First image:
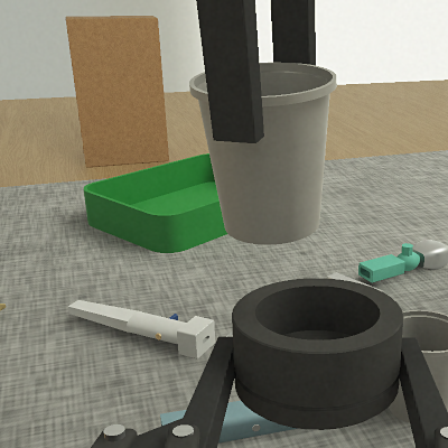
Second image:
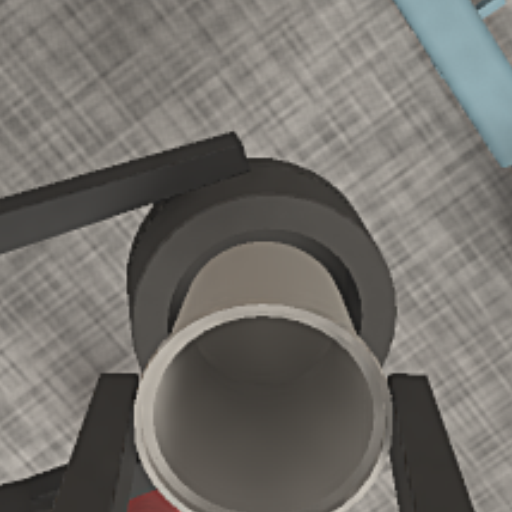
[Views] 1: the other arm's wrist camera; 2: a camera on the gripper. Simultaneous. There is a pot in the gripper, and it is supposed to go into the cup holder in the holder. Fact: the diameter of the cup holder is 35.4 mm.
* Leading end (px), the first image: [272, 223]
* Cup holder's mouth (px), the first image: [317, 310]
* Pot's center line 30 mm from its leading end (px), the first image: [265, 112]
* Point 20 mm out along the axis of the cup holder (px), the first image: [318, 244]
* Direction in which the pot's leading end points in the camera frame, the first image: [0.03, 0.86, 0.50]
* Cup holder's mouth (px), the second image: [265, 321]
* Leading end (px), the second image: [263, 316]
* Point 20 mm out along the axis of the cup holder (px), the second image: [280, 367]
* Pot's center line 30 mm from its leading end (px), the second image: [263, 398]
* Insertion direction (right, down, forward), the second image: [-0.13, -0.35, 0.93]
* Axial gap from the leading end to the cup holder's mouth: 26 mm
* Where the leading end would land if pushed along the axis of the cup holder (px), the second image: [245, 260]
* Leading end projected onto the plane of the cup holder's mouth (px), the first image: [273, 310]
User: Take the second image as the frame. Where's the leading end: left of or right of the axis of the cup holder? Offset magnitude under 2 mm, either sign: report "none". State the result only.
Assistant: none
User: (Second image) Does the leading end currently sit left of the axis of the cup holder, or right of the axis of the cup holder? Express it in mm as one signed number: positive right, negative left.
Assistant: 0
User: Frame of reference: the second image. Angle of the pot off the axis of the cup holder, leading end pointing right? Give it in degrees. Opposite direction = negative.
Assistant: 7
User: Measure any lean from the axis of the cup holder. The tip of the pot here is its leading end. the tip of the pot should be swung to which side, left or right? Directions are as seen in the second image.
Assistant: left
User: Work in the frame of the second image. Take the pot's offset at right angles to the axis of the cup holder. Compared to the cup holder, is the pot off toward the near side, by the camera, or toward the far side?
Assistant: Toward the near side, 12 mm.
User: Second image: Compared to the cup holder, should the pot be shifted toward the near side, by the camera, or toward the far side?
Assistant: Toward the far side, 12 mm.
